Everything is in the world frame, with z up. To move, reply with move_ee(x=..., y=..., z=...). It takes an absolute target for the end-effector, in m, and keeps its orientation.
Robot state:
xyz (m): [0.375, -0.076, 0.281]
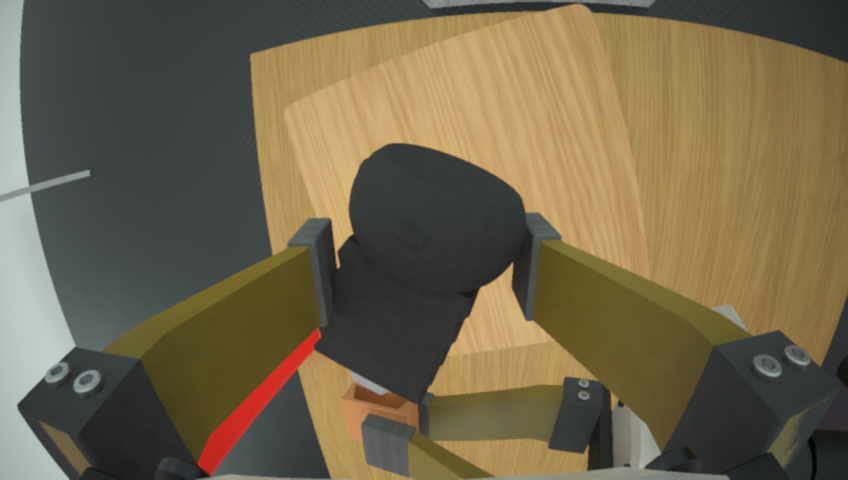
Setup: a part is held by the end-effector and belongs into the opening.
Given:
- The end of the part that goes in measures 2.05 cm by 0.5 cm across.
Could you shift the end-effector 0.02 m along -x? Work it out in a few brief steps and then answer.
Now at [0.375, -0.076, 0.281]
Move by [-0.020, 0.000, 0.000]
x: 0.375 - 0.020 = 0.355
y: -0.076 + 0.000 = -0.076
z: 0.281 + 0.000 = 0.281
Answer: move_ee(x=0.355, y=-0.076, z=0.281)
